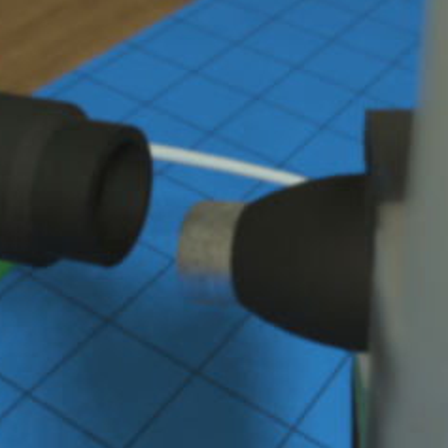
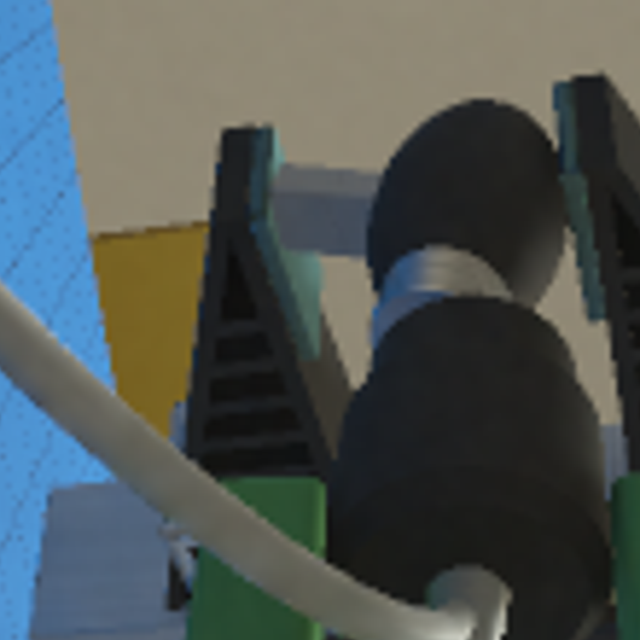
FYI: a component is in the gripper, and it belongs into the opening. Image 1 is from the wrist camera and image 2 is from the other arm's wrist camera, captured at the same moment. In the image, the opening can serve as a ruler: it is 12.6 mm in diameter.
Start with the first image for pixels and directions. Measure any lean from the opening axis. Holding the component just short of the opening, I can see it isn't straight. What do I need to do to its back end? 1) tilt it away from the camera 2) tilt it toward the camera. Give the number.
1
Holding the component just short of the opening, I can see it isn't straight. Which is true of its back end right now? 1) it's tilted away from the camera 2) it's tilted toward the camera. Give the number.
2
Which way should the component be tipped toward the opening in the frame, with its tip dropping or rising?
rising
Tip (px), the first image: [197, 251]
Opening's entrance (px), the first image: [122, 196]
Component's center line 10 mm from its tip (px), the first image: [285, 256]
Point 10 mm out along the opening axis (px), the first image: [206, 211]
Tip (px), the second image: [433, 343]
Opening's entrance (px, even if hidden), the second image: [472, 383]
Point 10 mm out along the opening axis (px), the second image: [474, 312]
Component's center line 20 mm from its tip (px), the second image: [470, 219]
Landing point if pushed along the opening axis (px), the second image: [429, 413]
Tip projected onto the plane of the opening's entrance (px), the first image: [116, 235]
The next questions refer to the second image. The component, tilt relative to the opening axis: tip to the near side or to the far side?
Far side
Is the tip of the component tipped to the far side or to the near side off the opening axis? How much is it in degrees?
2° to the far side
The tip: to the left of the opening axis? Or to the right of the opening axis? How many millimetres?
3.2 mm left
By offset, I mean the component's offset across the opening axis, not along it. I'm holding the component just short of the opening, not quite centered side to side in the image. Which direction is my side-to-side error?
Leftward.
